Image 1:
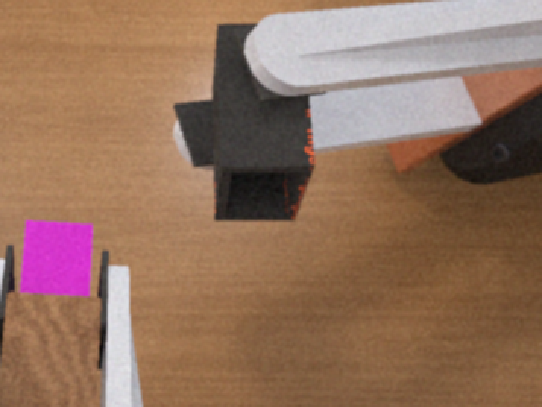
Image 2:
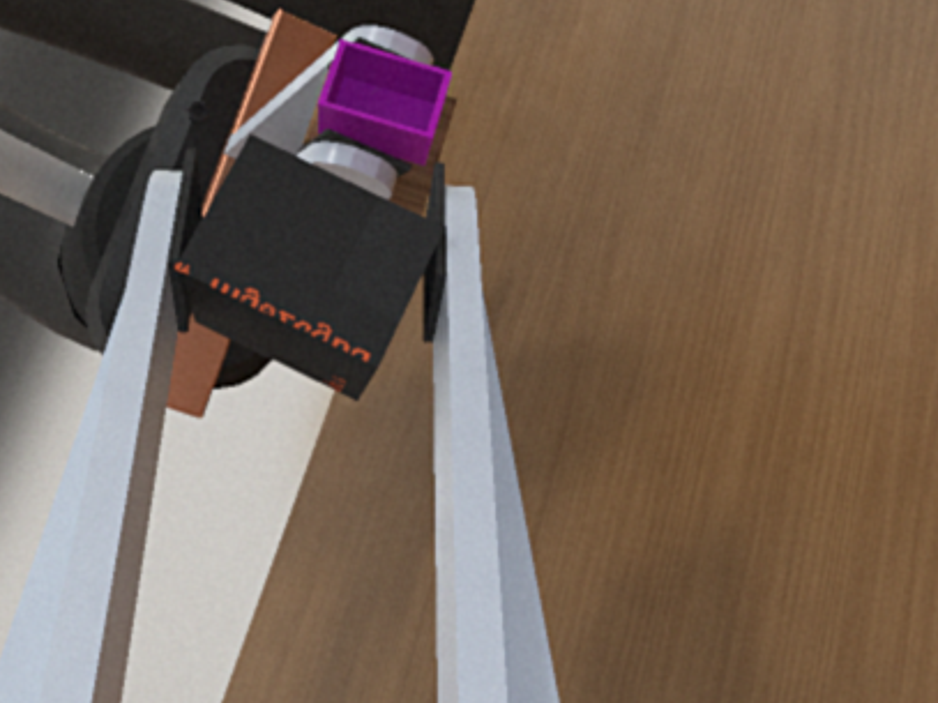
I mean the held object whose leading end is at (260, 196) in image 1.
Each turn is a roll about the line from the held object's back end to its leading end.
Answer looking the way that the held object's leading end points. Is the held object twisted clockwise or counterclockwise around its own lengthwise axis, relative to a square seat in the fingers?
Clockwise

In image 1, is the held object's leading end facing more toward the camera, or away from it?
Toward

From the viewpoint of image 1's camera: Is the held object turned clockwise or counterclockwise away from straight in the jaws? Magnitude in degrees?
23° counterclockwise

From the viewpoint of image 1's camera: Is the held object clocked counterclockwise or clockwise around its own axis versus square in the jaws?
Counterclockwise
